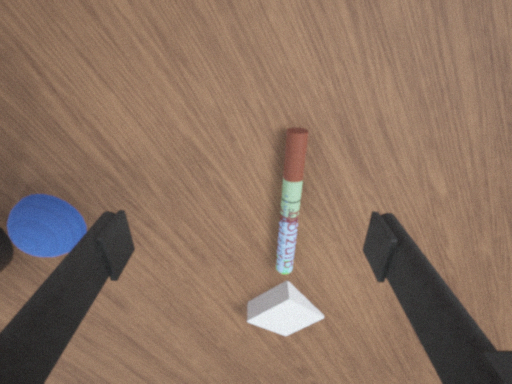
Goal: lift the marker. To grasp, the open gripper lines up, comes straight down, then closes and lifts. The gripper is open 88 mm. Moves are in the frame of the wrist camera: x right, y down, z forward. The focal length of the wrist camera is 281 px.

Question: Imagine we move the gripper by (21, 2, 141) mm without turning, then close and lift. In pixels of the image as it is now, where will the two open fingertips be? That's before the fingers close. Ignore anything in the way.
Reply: (226, 210) and (326, 210)

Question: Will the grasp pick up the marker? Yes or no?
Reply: Yes
